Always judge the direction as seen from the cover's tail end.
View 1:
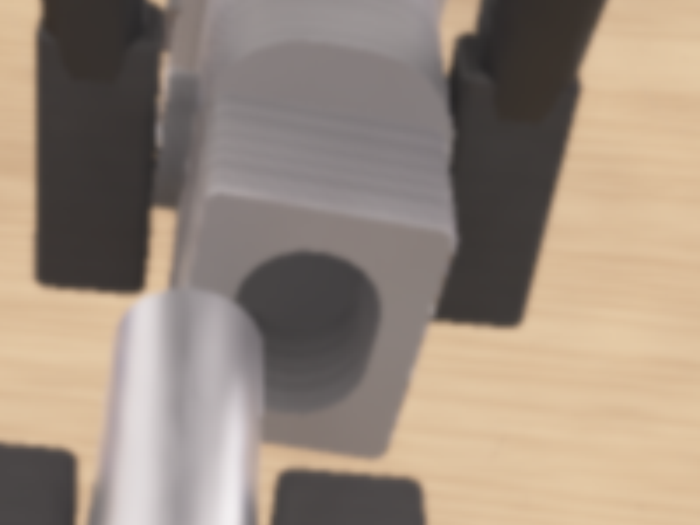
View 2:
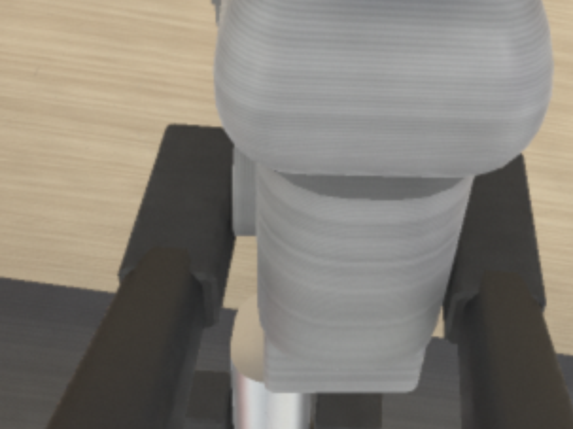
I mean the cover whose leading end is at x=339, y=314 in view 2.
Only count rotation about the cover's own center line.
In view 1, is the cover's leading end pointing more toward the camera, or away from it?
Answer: toward
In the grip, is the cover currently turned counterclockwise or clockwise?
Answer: counterclockwise
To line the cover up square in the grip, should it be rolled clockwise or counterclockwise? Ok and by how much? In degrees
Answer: clockwise, 5 degrees
